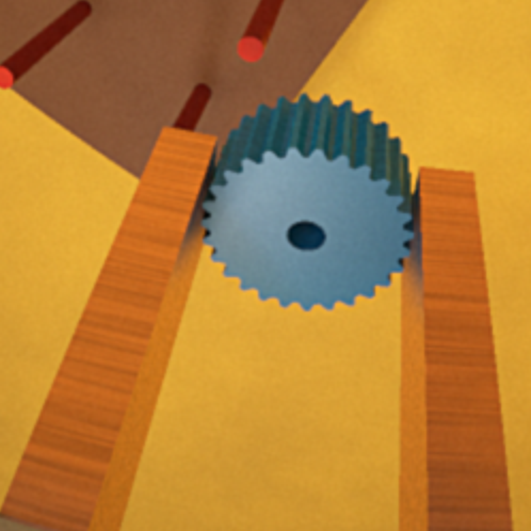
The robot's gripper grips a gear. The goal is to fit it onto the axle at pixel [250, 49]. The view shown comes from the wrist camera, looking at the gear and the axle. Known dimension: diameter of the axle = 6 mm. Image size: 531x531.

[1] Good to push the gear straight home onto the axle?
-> No. Tilt the gear's rear end 5° closer to the camera, pivoting on its leading end. Move the gear 19.8 mm left and 9.1 mm closer to the camera. Then slide it straight on.

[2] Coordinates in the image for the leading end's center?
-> (314, 175)

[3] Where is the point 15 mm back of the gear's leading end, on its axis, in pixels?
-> (308, 222)

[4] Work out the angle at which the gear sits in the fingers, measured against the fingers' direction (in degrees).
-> 5°

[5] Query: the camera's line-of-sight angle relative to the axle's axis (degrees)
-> 22°

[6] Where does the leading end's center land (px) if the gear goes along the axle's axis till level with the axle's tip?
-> (325, 109)

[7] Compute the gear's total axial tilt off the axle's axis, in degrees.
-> 5°
